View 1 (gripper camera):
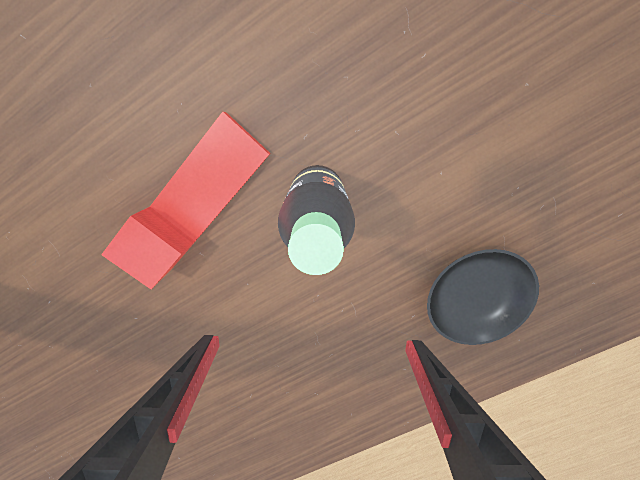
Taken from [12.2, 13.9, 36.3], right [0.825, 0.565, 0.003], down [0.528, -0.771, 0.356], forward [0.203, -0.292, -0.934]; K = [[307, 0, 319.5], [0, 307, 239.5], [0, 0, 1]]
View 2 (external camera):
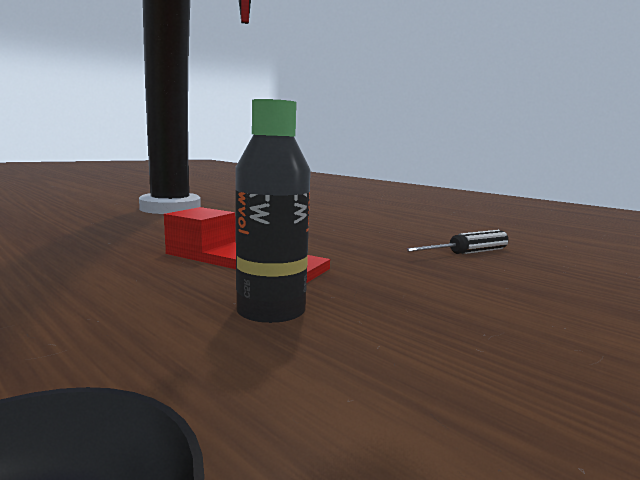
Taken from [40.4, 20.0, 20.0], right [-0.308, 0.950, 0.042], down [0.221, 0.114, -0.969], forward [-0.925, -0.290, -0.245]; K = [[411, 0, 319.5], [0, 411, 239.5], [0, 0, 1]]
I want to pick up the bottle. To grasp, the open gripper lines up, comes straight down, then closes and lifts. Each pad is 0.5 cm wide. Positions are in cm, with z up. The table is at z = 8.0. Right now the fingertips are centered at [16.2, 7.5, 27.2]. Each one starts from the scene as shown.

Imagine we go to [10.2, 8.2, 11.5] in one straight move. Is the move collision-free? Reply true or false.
false

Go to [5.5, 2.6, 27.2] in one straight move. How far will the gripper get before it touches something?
All the way

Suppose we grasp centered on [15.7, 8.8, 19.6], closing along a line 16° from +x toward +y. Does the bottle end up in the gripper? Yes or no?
Yes

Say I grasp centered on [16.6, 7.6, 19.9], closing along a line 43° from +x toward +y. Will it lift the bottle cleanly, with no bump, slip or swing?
No.

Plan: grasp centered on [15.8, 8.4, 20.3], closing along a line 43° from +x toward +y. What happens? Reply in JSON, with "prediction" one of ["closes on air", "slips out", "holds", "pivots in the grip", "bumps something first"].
{"prediction": "holds"}

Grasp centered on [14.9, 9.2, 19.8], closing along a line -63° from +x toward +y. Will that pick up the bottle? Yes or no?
Yes
